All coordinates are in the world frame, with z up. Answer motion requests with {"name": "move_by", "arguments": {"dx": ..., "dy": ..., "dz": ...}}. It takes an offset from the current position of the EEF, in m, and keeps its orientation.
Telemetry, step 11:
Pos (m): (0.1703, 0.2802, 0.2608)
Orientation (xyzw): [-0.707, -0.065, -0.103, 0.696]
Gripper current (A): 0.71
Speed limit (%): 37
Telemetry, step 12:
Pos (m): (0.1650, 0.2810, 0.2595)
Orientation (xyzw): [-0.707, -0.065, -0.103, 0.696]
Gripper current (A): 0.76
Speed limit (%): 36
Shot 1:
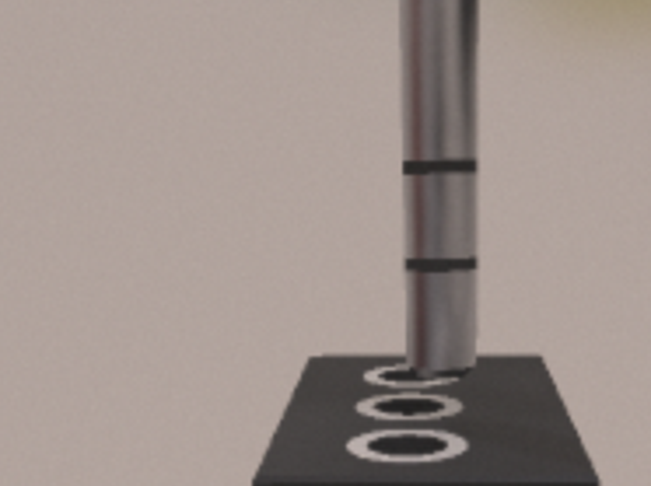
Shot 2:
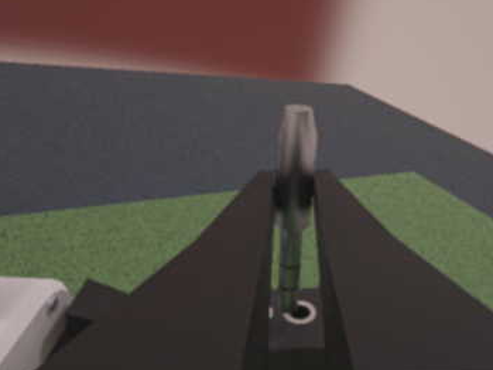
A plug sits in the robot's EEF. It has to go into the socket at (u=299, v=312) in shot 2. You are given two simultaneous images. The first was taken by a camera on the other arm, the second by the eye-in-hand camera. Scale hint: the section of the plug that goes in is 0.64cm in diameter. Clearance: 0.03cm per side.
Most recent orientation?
[-0.707, -0.065, -0.103, 0.696]
